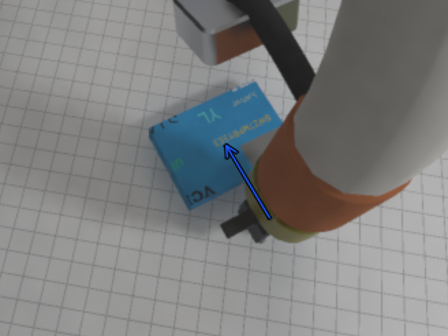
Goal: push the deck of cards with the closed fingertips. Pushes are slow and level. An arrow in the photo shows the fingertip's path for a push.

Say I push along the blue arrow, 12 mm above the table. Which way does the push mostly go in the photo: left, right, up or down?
up

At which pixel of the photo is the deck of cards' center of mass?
(222, 143)

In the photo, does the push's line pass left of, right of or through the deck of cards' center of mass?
Through it

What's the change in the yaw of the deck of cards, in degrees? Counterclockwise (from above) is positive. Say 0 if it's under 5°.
0
